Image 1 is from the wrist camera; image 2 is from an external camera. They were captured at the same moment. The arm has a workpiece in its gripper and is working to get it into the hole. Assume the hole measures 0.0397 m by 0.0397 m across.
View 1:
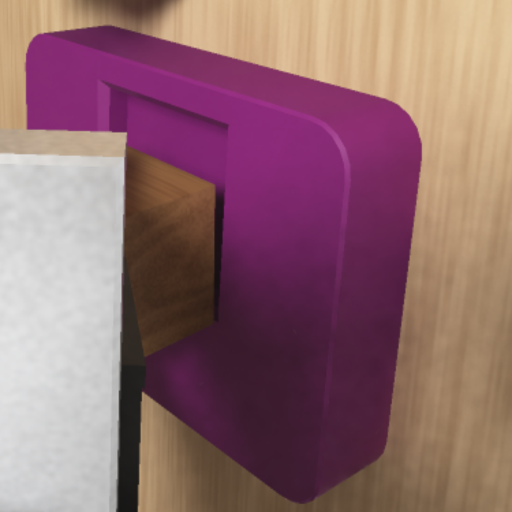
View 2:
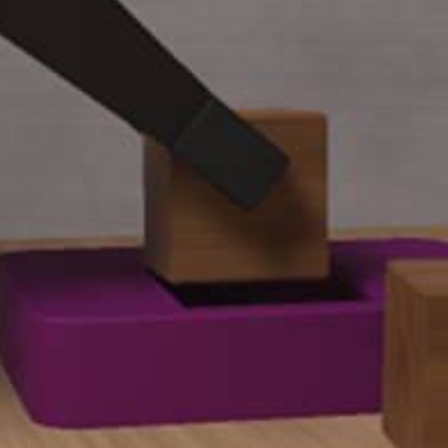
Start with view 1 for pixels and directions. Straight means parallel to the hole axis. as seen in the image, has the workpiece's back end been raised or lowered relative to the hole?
it's been lowered.
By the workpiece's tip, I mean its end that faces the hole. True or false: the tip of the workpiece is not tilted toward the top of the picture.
False
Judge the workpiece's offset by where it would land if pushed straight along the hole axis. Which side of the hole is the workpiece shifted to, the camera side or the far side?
The camera side, 2 mm.
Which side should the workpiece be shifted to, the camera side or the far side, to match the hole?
The far side, 2 mm.
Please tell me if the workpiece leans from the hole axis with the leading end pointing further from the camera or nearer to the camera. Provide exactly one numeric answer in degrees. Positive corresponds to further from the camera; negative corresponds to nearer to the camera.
-2
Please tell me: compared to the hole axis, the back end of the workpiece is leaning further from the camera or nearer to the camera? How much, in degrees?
further, 2°
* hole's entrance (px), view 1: [155, 194]
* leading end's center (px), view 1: [167, 228]
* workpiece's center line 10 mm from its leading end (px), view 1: [131, 242]
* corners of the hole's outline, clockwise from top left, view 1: [102, 88], [220, 131], [212, 310], [101, 245]
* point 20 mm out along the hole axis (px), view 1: [80, 215]
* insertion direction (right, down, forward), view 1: [0.78, -0.18, 0.60]
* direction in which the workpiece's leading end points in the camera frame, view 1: [0.78, -0.23, 0.57]
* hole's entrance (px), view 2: [267, 284]
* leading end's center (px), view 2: [233, 275]
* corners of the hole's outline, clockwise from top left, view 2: [154, 270], [334, 264], [389, 298], [192, 306]
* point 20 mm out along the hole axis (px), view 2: [268, 186]
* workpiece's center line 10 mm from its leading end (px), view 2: [233, 226]
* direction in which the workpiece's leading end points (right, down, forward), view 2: [0.01, 0.98, 0.18]
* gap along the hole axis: 1 mm
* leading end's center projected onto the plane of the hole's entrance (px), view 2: [233, 280]
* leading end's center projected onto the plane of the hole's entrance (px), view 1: [171, 227]
